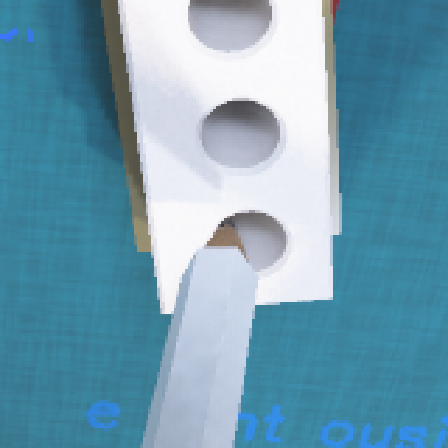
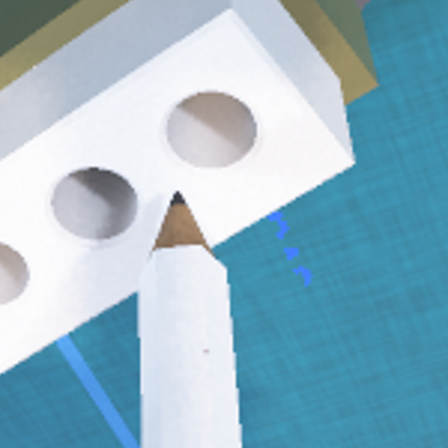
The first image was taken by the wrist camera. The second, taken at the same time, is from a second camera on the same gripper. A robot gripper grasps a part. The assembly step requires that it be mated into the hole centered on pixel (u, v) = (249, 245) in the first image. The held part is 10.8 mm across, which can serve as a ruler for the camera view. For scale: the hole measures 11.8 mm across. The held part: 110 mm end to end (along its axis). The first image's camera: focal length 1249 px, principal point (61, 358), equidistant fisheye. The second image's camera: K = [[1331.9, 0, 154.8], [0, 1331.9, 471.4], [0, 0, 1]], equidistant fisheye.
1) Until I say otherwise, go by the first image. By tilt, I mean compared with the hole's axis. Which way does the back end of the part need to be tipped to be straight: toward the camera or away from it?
The back end needs to be tipped away from the camera.
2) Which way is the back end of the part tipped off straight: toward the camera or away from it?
The back end is tipped toward the camera.
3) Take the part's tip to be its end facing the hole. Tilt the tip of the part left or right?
Left
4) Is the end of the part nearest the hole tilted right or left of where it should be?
right
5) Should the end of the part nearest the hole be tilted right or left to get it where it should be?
left
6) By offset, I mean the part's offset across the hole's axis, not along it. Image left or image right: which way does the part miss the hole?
Image left
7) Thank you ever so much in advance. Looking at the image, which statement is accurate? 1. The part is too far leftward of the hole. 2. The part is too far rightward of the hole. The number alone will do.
1
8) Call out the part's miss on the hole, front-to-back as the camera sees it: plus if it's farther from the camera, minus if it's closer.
-8 mm
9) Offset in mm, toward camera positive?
8 mm
